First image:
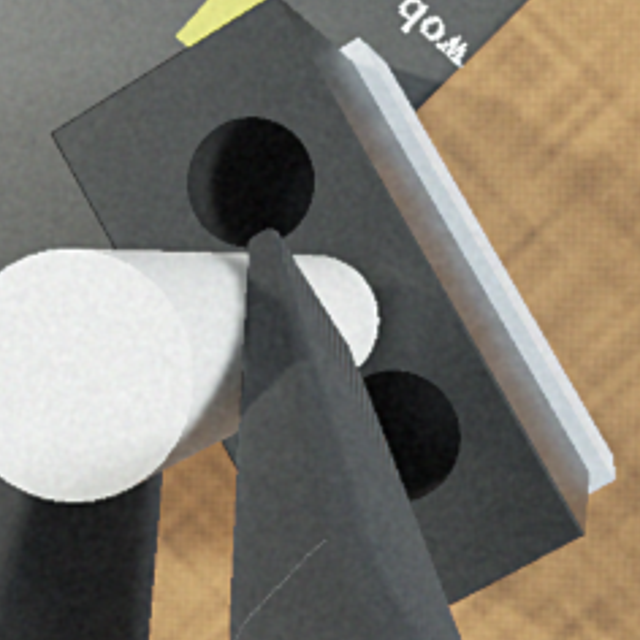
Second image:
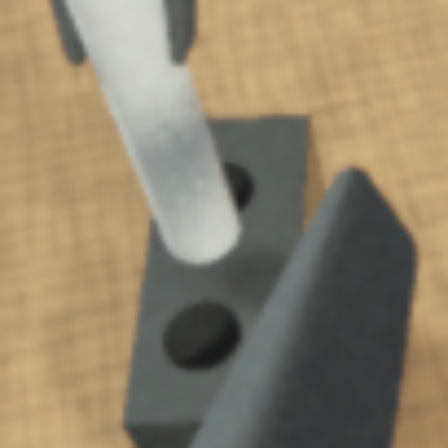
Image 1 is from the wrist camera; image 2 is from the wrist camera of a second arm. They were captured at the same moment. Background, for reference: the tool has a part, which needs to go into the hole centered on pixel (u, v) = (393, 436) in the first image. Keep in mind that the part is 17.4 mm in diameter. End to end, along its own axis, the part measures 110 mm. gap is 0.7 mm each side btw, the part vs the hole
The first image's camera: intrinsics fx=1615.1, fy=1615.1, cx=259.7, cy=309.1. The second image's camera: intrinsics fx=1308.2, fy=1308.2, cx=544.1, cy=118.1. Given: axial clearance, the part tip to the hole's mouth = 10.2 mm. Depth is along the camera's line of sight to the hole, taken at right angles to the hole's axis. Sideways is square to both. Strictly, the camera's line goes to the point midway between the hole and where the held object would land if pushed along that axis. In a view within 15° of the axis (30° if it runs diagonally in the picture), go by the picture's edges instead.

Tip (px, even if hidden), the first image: (314, 319)
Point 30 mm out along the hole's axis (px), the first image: (362, 459)
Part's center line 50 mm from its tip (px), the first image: (242, 336)
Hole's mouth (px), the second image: (218, 191)
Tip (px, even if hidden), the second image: (203, 234)
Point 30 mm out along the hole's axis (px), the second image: (195, 122)
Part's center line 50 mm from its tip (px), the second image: (156, 106)
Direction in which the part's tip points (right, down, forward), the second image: [-0.01, 0.61, 0.79]
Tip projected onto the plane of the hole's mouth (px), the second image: (210, 255)
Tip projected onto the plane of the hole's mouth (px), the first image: (327, 318)
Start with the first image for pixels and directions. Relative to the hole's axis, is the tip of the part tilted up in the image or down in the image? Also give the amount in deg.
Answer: Up, 1°
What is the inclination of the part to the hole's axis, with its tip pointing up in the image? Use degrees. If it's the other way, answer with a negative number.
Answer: 1
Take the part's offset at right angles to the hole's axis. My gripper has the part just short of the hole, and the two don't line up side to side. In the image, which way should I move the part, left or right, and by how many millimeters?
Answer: Right, 9.5 mm
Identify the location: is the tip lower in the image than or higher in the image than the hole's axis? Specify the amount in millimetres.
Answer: Higher, 16.6 mm
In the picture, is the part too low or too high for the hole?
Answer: It's too high in the picture.
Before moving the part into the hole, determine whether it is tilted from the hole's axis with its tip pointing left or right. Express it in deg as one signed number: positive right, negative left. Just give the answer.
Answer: -1
